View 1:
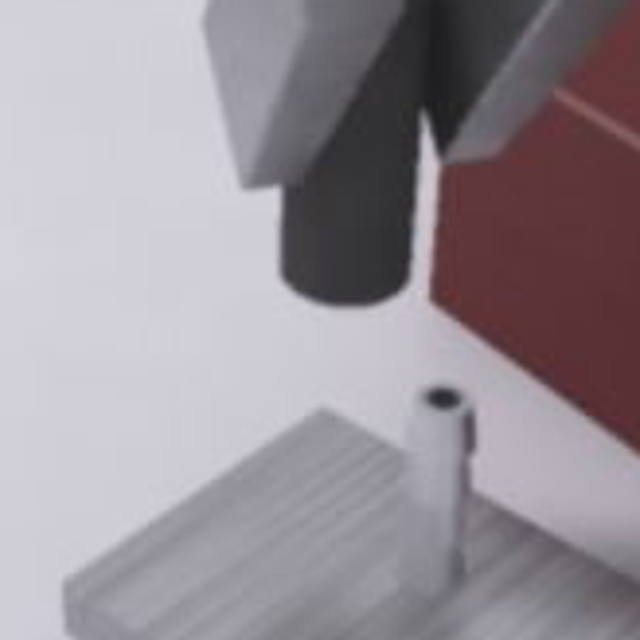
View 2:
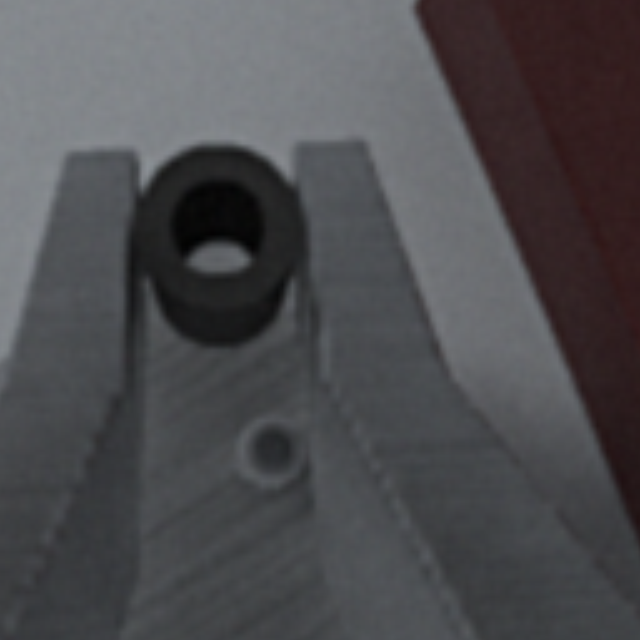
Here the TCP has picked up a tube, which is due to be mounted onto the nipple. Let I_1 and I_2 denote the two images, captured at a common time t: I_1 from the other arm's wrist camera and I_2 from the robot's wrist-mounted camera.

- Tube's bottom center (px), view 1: (344, 272)
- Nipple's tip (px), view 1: (444, 398)
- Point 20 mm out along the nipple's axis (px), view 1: (463, 174)
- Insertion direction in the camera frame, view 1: [-0.02, 0.83, 0.56]
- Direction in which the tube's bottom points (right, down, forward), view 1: [-0.02, 0.83, 0.56]
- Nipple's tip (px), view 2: (273, 449)
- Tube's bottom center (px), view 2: (220, 281)
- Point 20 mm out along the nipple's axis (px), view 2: (280, 439)
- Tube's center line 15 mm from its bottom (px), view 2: (219, 254)
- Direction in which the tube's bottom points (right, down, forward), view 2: [0.03, 0.24, 0.97]
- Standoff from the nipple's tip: 3.6 mm
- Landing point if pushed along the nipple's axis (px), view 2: (220, 287)
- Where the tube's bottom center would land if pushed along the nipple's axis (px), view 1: (342, 309)
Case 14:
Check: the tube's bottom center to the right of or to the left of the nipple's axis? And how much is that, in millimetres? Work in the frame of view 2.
4.1 mm left
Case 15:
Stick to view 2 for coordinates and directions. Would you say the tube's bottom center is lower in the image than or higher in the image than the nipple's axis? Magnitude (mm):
13.0 mm higher
